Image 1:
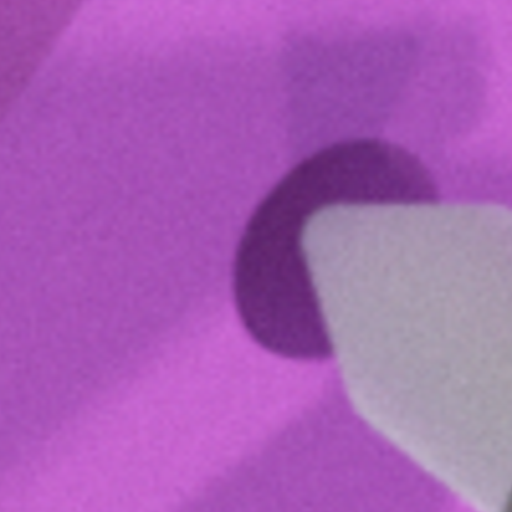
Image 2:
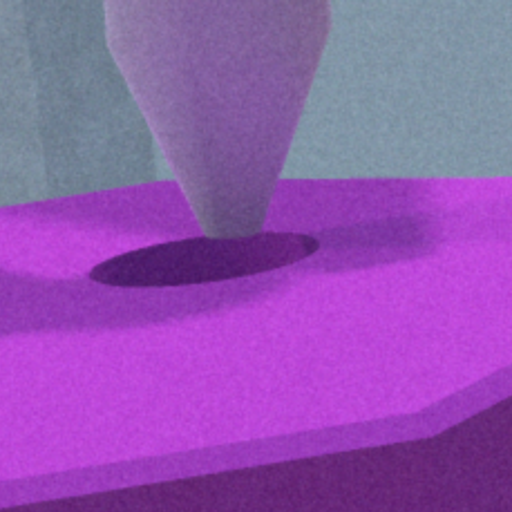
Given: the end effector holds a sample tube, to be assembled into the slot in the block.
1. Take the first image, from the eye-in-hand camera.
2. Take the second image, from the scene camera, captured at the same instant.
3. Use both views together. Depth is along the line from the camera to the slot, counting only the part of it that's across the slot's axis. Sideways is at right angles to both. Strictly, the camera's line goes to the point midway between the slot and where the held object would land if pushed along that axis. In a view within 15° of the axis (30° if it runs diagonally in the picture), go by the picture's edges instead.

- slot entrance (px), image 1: (339, 251)
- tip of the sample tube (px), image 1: (328, 233)
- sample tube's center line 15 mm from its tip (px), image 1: (475, 340)
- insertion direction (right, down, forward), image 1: [-0.62, -0.48, 0.62]
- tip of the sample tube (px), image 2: (233, 233)
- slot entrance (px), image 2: (203, 258)
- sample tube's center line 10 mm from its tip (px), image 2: (222, 77)
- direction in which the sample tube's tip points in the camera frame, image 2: [0.10, 0.96, 0.25]
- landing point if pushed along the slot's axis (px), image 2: (235, 249)
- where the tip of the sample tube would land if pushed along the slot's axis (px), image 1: (318, 225)
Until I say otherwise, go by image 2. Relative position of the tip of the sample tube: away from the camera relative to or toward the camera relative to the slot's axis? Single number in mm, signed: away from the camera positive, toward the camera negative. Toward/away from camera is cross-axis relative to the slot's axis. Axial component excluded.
1.7
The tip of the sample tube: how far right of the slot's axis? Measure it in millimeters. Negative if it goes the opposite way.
2.0
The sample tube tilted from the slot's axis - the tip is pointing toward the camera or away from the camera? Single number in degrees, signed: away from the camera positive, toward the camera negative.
-1
